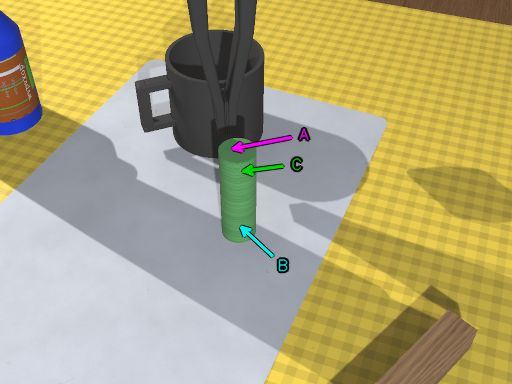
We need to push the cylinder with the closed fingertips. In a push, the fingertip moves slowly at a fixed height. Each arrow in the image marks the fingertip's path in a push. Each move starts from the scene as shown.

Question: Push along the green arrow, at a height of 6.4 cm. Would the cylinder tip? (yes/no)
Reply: yes

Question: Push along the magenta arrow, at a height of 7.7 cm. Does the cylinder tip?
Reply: Yes
